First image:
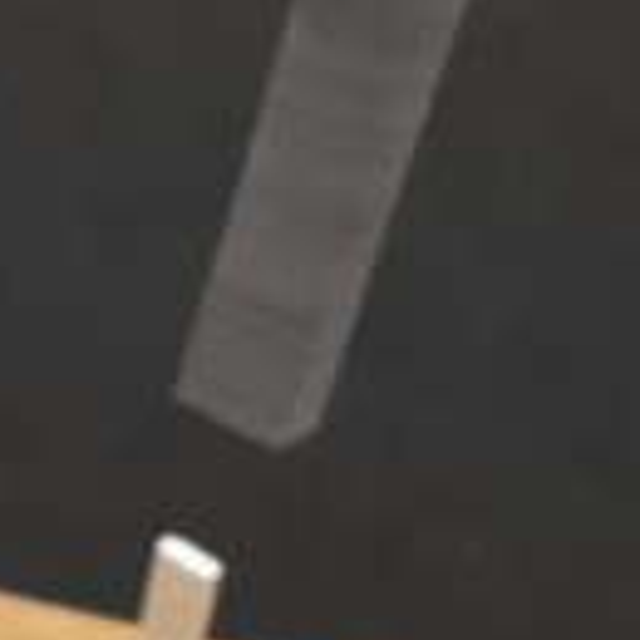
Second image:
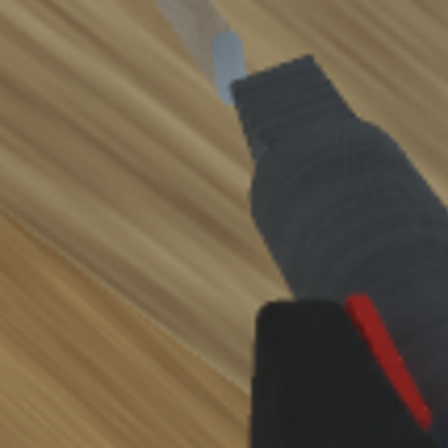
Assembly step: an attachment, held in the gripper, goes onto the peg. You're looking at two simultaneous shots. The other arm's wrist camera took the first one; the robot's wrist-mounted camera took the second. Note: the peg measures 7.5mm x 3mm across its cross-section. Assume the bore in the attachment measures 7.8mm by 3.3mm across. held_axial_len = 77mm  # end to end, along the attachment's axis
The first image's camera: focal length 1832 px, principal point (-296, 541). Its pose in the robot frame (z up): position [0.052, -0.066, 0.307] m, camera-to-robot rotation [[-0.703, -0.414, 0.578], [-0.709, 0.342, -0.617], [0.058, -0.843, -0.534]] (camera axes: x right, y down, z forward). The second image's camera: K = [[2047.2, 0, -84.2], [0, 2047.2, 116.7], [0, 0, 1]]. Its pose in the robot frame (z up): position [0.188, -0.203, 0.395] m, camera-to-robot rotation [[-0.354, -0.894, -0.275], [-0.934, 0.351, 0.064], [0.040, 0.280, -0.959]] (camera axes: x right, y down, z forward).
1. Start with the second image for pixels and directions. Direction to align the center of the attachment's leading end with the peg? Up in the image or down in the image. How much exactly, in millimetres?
0.8 mm up
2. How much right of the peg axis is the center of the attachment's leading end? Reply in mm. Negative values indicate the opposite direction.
2.0
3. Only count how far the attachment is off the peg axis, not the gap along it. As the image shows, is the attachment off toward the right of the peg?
Yes
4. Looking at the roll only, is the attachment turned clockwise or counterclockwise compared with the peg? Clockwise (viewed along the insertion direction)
counterclockwise
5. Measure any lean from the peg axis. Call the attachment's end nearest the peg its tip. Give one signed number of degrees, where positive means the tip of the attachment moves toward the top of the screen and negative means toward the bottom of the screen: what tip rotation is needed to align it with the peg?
-4
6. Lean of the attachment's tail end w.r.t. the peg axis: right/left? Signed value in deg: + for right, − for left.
1
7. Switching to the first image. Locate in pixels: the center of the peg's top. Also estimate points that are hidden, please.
(189, 557)
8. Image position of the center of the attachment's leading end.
(244, 412)
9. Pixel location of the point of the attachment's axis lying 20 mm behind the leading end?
(303, 231)
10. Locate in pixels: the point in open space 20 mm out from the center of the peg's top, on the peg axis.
(229, 388)
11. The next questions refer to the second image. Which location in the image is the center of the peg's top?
(230, 68)
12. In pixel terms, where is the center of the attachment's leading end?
(288, 127)
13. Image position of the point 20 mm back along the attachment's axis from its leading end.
(345, 216)
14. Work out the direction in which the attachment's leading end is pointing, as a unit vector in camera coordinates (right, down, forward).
[-0.06, -0.35, 0.94]
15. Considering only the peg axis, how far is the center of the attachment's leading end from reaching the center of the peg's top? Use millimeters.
17.4 mm
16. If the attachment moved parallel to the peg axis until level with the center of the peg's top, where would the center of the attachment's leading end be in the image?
(249, 76)
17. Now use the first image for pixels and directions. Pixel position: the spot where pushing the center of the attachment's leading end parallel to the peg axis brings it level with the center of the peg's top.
(208, 558)
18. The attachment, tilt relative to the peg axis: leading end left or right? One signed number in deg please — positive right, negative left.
-4
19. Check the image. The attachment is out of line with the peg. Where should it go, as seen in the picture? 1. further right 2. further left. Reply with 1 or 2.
2
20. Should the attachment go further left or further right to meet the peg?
left
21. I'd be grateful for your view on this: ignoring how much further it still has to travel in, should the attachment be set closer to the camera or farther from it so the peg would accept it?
closer
